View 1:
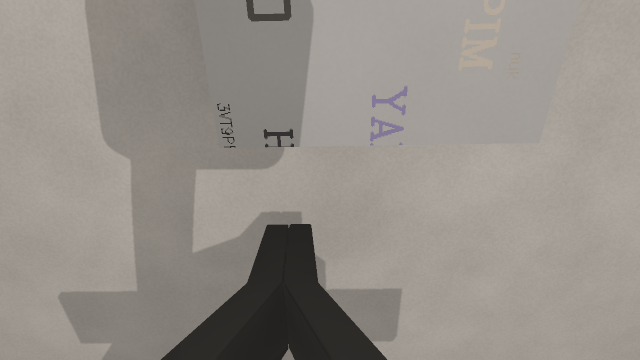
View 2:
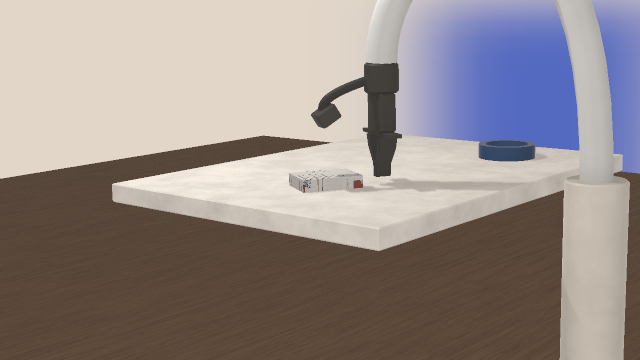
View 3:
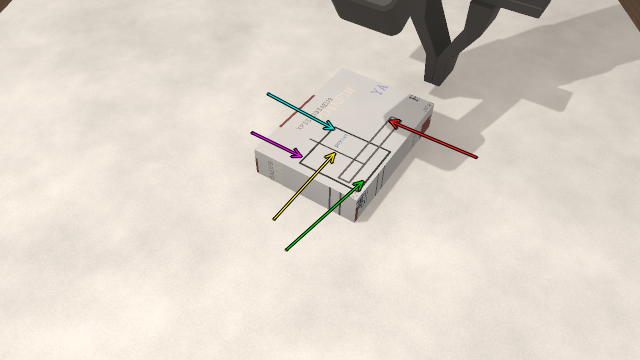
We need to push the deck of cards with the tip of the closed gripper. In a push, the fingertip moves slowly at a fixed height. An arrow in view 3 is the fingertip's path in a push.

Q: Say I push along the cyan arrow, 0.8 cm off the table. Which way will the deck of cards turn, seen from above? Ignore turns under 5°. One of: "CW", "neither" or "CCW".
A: neither
